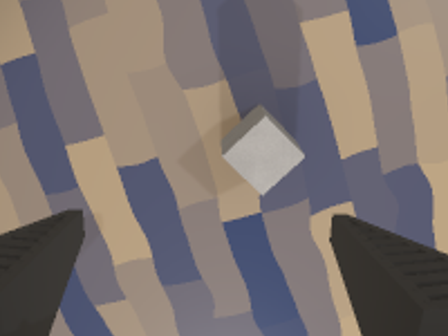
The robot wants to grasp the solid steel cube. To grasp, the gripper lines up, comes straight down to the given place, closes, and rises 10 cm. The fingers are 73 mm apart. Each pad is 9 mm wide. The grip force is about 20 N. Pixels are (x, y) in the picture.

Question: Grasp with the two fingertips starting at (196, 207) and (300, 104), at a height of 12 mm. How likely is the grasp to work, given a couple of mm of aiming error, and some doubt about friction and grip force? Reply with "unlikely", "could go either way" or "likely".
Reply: likely
